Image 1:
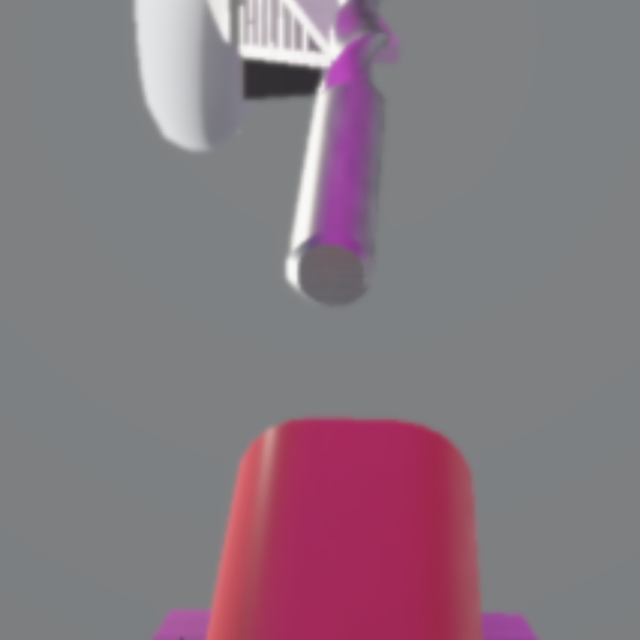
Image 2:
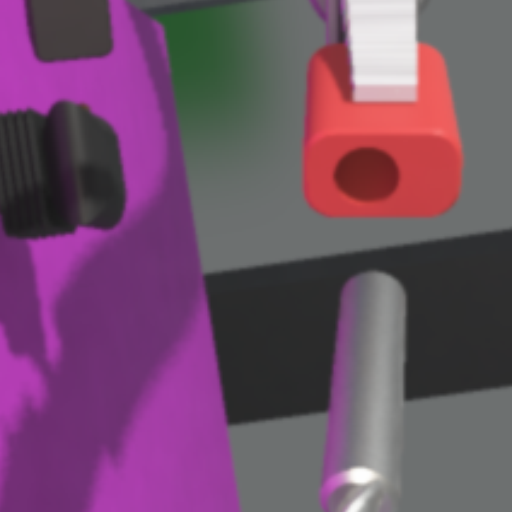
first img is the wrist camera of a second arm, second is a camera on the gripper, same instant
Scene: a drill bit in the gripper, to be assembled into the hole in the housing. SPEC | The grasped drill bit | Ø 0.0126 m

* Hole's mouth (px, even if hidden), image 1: [356, 541]
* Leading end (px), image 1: [330, 274]
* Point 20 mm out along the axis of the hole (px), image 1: [363, 434]
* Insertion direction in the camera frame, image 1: [-0.05, 0.30, -0.95]
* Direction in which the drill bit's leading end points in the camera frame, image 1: [-0.06, 0.36, -0.93]
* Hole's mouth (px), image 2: [366, 176]
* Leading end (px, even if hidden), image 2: [373, 295]
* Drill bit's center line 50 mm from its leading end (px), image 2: [361, 469]
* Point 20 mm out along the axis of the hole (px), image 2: [368, 217]
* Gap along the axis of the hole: 61.2 mm
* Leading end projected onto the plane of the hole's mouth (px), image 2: [366, 153]
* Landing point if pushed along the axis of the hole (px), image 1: [297, 539]
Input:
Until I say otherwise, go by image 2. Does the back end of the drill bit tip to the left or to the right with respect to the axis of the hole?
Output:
Left
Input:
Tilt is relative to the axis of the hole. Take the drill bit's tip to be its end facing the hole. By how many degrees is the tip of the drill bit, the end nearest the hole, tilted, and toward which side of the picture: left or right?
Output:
4° to the right
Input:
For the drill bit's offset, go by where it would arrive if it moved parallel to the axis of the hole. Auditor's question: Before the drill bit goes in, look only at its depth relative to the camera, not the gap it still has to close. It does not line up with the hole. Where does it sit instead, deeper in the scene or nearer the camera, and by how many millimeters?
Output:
Nearer the camera, 6.3 mm
